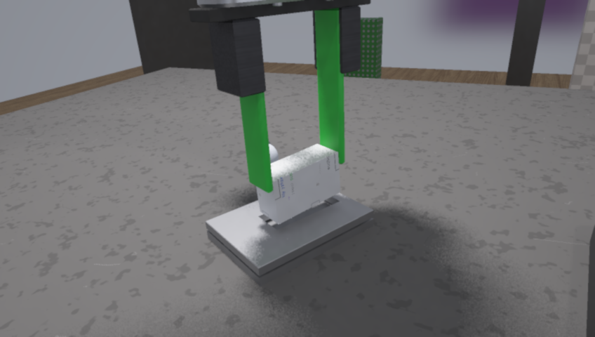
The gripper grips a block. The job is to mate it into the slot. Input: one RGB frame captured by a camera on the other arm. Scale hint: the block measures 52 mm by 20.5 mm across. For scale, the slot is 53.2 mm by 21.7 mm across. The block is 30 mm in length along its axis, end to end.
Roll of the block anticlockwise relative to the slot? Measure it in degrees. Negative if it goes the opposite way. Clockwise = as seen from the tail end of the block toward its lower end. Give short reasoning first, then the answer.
Across its lower end, its midline runs from (269, 218) to (330, 187)
Matched to the slot, that would run from (269, 218) to (330, 187)
So it's rolled about 0°
Answer: 0

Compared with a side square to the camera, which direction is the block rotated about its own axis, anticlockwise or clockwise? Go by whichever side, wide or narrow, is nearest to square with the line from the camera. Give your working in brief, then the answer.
Across its lower end, its midline runs from (269, 218) to (330, 187)
Square to the camera, that would run from (262, 206) to (340, 197)
So it's rolled about 35° anticlockwise
Answer: Anticlockwise

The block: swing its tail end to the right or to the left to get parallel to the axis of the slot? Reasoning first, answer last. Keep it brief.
Lower end at (301, 202)
30 mm back along its center line: (296, 161)
If it were straight, that would be at (299, 160)
The difference has a component of 2.5 px to the left
At about 1.58 px/mm, that's 2.5 / 1.58 = 1.6 mm
Its tail end leans asin(1.6 / 30) = 3° that way, so its lower end points to the right
Answer: Right

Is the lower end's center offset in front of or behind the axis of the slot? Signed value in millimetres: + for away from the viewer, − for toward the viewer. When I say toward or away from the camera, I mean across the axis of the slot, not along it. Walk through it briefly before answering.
Lower end at (301, 202), slot at (299, 208)
Gap along the axis ≈ 6.2 mm
Pushed straight in, it lands at (301, 210)
Its miss has a component of 1.5 px toward the viewer
Scale that way ≈ 0.76 px/mm
Offset = 1.5 / 0.76 = 2.0 mm
Answer: -2.0

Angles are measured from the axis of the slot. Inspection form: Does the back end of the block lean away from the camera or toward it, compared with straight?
The back end leans 2° toward the camera.

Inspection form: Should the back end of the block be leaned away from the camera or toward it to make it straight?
The back end should be leaned 2° away from the camera.
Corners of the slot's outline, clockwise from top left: (258, 216), (319, 190), (339, 201), (277, 229)
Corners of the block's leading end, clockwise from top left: (260, 212), (320, 182), (340, 192), (278, 224)
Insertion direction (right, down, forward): [0.06, 0.91, 0.41]
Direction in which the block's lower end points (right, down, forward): [0.11, 0.89, 0.45]
